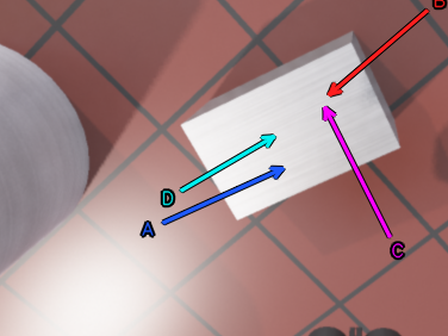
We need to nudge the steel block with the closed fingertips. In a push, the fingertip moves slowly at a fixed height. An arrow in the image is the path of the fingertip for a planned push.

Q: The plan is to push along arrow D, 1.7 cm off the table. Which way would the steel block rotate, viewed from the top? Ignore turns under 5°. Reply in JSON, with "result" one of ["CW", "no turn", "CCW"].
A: {"result": "no turn"}
